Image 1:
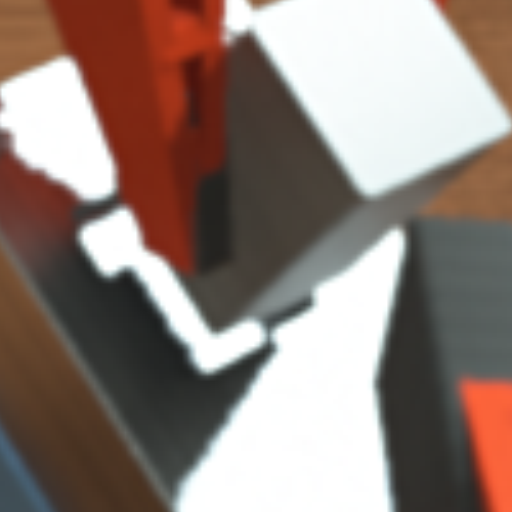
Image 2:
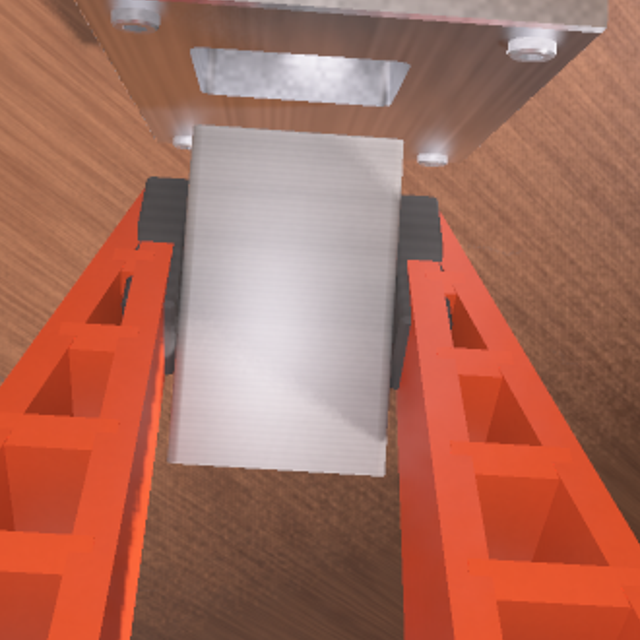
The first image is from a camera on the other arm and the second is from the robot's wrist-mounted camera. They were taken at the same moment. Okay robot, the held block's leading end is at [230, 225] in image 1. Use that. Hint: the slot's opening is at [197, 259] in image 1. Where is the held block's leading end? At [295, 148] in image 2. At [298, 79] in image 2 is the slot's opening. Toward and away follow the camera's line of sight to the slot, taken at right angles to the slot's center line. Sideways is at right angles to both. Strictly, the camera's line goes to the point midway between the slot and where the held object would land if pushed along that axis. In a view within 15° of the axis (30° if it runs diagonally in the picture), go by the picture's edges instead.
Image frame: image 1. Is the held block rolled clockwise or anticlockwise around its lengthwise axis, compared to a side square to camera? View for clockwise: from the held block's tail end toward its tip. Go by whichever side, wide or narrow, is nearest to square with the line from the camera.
Clockwise
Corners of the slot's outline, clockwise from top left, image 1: [66, 209], [215, 141], [325, 307], [178, 383]
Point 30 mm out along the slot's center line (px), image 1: [325, 131]
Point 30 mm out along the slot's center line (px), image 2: [279, 347]
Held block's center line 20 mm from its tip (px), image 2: [283, 328]
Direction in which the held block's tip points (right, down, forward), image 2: [0.07, -0.99, 0.11]
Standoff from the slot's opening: 0.8 cm
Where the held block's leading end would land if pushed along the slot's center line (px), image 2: [300, 79]
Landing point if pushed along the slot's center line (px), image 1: [198, 257]
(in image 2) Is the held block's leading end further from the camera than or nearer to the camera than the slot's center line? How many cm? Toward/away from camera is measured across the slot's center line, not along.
0.0 cm
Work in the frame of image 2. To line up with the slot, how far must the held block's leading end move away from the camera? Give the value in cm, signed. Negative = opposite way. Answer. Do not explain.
0.0
